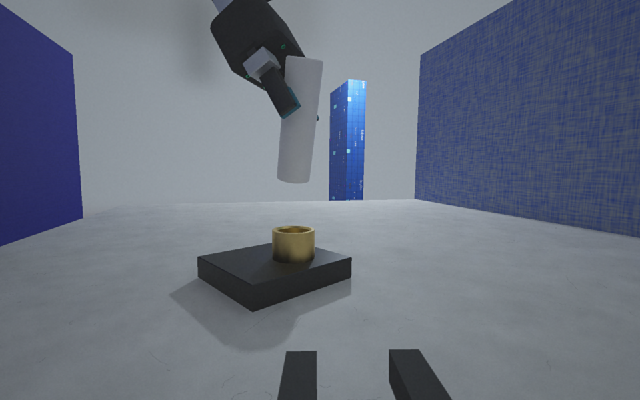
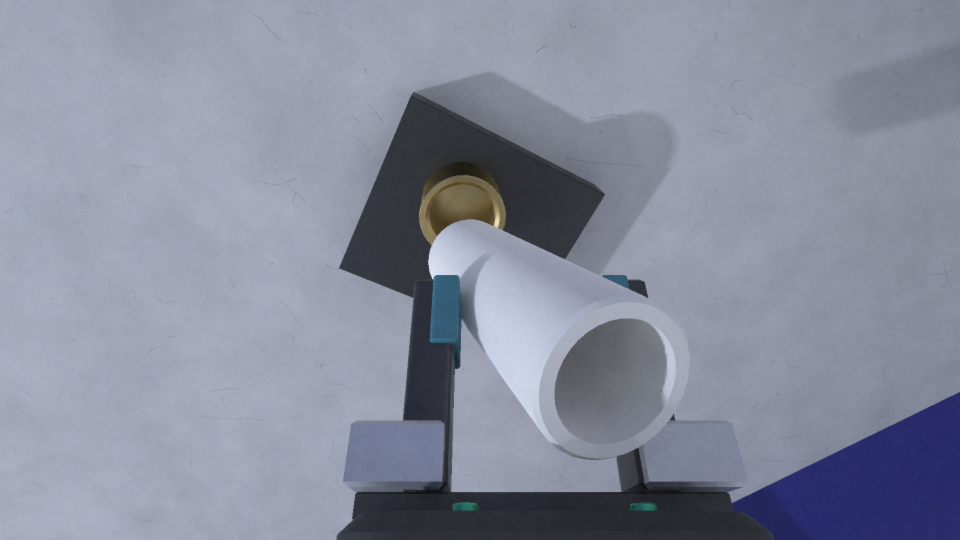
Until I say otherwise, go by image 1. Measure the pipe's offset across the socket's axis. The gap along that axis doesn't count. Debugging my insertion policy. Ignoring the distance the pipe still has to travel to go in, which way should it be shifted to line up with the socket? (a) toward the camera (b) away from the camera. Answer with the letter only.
b
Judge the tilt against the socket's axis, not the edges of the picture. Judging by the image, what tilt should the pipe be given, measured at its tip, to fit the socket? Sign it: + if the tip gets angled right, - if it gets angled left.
5°
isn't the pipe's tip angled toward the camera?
no
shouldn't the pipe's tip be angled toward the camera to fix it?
yes
